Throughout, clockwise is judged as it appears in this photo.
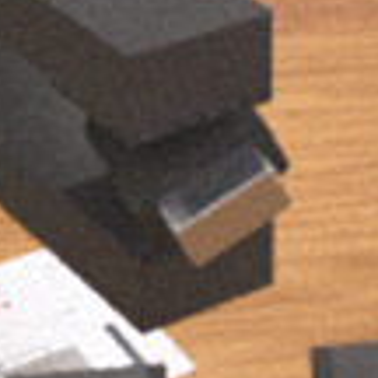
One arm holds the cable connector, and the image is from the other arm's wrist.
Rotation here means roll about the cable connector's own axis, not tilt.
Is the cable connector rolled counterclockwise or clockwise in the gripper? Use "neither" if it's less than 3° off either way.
counterclockwise
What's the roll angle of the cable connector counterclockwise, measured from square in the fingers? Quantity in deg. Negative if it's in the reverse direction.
26
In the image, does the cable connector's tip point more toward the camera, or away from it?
toward
